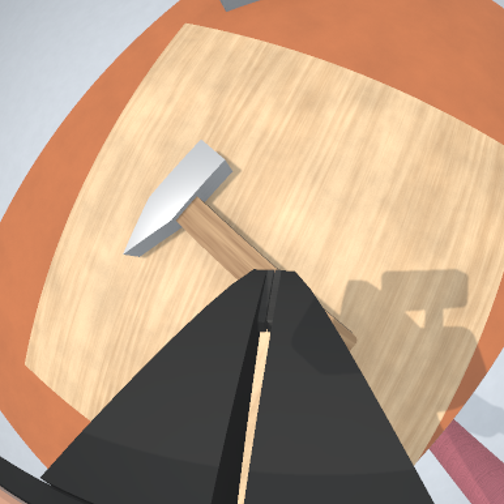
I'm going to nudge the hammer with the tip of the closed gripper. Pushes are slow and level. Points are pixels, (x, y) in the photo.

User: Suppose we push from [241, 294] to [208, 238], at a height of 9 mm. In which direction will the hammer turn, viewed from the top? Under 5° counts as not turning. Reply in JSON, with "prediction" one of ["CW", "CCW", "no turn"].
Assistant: {"prediction": "CCW"}
